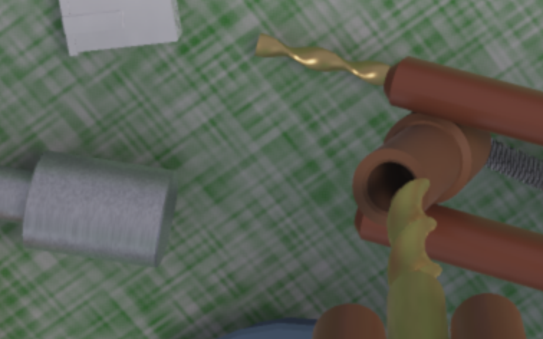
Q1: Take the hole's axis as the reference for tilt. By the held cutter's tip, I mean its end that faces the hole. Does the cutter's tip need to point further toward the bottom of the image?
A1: Yes
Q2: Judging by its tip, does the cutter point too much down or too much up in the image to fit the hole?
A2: up
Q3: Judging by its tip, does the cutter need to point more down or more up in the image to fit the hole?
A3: down
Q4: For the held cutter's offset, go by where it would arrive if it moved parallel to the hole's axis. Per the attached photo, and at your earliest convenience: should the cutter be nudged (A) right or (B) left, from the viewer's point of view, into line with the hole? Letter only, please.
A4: B
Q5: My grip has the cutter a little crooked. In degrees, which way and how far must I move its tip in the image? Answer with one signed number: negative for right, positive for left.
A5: -17°
